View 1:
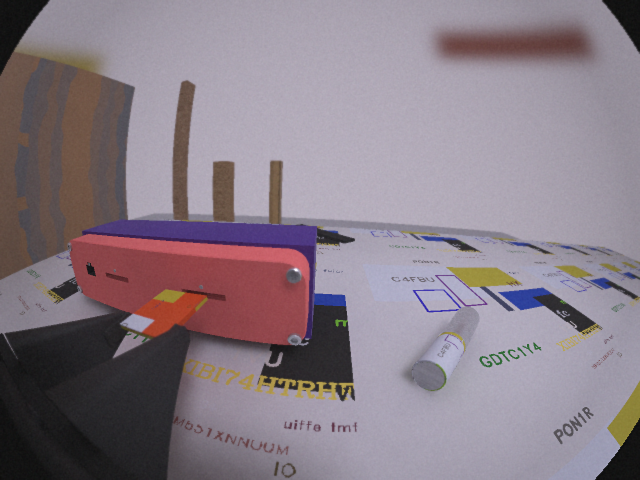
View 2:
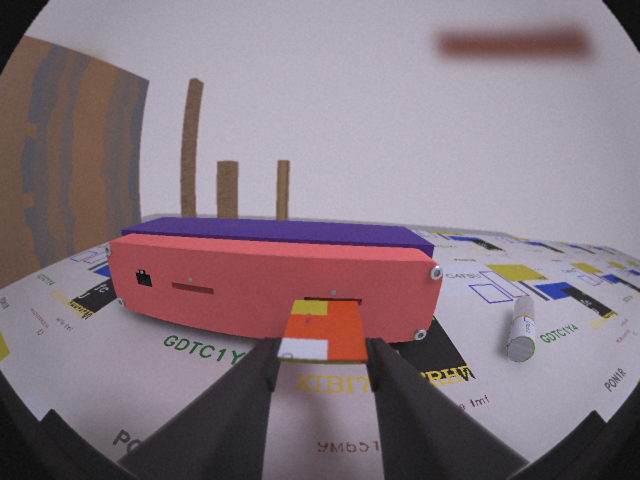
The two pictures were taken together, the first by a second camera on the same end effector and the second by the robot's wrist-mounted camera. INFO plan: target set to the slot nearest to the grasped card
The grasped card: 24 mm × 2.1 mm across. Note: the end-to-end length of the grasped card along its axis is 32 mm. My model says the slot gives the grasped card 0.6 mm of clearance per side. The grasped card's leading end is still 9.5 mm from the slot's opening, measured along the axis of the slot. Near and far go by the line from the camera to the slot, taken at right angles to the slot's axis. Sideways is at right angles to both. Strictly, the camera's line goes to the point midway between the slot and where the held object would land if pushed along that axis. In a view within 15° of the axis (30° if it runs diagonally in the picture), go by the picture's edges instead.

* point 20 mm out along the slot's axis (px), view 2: (335, 329)
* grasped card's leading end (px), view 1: (185, 294)
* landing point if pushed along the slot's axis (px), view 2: (325, 291)
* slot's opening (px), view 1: (202, 295)
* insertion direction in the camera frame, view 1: [-0.01, -0.24, 0.97]
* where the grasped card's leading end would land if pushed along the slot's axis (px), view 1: (195, 285)
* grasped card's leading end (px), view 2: (326, 302)
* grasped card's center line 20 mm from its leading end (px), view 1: (159, 317)
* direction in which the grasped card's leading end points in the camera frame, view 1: [0.03, -0.23, 0.97]

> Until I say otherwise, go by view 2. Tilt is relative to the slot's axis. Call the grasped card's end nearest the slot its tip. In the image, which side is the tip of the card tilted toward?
Right

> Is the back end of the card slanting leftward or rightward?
It slants leftward.
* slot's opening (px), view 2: (332, 301)
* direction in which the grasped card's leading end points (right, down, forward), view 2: [0.03, -0.23, 0.97]

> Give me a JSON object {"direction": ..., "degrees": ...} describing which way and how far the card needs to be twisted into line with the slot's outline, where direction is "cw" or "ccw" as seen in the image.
{"direction": "cw", "degrees": 2}

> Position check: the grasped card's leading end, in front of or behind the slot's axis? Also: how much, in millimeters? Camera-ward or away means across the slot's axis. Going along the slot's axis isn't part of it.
5.1 mm in front
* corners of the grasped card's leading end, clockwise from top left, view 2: (295, 299), (357, 300), (357, 305), (295, 304)
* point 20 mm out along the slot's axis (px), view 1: (181, 316)

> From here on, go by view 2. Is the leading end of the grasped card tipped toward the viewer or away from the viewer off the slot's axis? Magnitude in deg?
0°
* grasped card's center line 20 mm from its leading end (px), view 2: (324, 335)

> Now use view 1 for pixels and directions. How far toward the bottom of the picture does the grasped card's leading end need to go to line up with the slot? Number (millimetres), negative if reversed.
5.8

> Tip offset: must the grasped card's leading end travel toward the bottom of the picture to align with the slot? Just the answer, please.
yes
